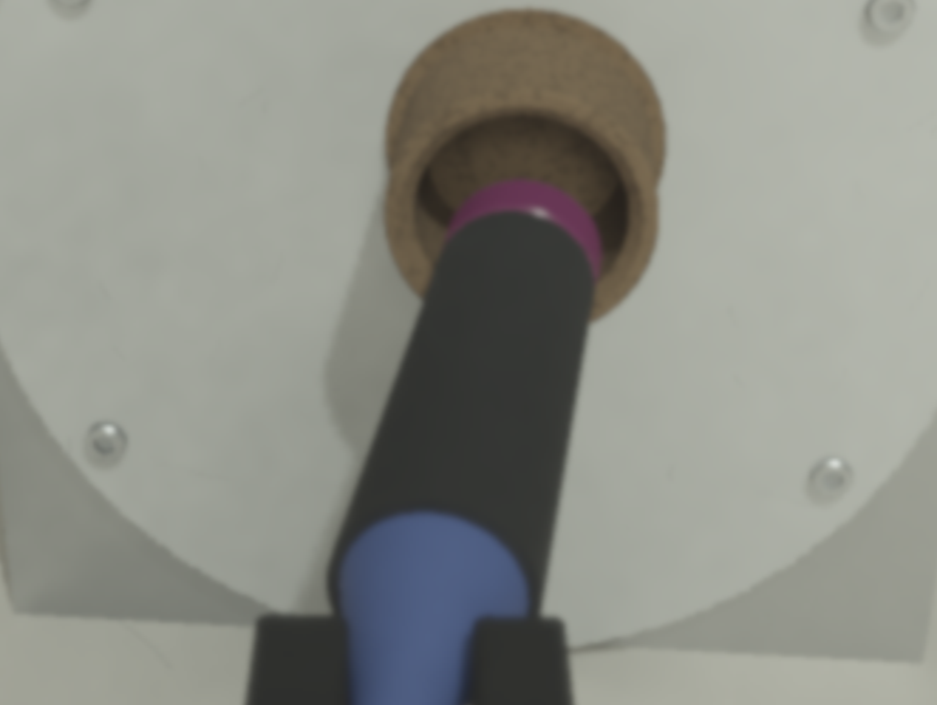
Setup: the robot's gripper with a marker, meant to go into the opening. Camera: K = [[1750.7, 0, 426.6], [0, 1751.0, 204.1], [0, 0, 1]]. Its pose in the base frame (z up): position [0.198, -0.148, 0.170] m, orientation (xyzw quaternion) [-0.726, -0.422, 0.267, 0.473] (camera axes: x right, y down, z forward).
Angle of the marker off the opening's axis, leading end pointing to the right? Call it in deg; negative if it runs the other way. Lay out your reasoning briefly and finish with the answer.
Leading end at (524, 248)
50 mm back along its center line: (463, 479)
If it were straight, that would be at (512, 484)
The difference has a component of 49.4 px to the left
At about 10.97 px/mm, that's 49.4 / 10.97 = 4.5 mm
Its rear end leans asin(4.5 / 50) = 5° that way, so its leading end points to the right
Answer: 5
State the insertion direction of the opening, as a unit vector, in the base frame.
[-0.83, 0.56, 0.00]
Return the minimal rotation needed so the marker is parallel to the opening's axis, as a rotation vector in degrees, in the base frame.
[0, 0, 5]
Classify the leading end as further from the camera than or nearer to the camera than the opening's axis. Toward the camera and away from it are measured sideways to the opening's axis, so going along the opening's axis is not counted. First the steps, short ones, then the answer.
Leading end at (524, 248), opening at (520, 220)
Gap along the axis ≈ 2.0 mm
Pushed straight in, it lands at (524, 240)
Its miss has a component of 20.1 px further from the camera
Scale that way ≈ 7.69 px/mm
Offset = 20.1 / 7.69 = 2.6 mm
Answer: further
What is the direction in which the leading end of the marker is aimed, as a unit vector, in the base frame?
[-0.77, 0.63, 0.00]
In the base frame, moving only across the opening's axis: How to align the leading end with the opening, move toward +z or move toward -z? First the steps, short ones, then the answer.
Move to the right ≈ -0.5 mm, along [0.56, 0.83, -0.01]
Move further from the camera ≈ -2.6 mm, along [-0.01, -0.01, -1.00]
z: -0.5 × -0.01 + -2.6 × -1.0 = 2.6 mm
Answer: +z
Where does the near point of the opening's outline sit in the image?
(526, 118)
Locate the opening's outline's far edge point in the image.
(515, 317)
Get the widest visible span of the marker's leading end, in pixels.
138
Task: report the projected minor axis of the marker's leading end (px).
123
